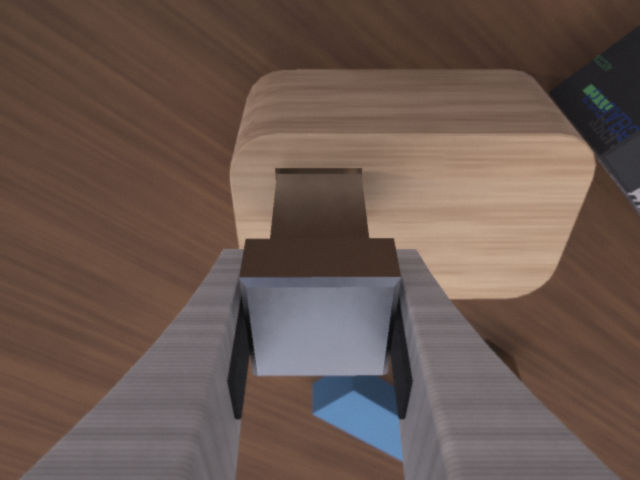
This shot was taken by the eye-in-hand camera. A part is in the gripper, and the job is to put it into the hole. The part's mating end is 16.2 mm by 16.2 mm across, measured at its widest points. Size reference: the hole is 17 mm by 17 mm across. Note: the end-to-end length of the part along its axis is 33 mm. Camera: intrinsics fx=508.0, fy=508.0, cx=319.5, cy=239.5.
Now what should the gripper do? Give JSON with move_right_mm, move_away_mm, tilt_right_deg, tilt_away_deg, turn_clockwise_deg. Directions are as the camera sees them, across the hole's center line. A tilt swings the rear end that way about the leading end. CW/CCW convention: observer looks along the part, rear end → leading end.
{"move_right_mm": -0.1, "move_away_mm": -0.1, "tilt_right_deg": 0, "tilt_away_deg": 0, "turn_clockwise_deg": 0}

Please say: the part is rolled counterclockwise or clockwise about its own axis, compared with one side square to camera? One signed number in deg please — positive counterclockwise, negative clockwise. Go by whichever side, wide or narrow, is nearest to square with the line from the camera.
0
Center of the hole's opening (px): [318, 203]
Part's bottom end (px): [319, 208]
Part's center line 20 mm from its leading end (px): [319, 277]
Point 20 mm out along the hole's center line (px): [318, 270]
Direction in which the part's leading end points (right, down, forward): [-0.01, -0.64, 0.77]
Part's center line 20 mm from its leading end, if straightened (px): [319, 277]
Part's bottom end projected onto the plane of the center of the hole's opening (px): [319, 203]
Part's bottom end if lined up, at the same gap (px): [318, 207]
